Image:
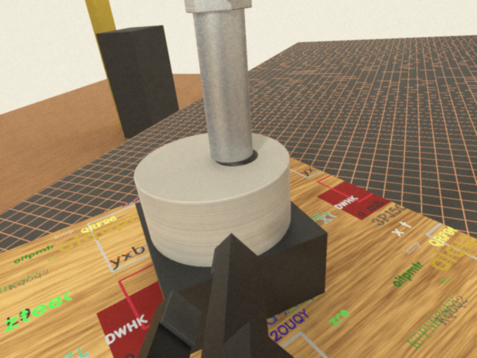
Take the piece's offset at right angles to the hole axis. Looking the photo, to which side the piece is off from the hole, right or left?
Left
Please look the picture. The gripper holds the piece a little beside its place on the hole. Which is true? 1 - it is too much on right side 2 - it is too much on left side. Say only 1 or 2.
2
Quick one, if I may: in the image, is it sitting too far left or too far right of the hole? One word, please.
left
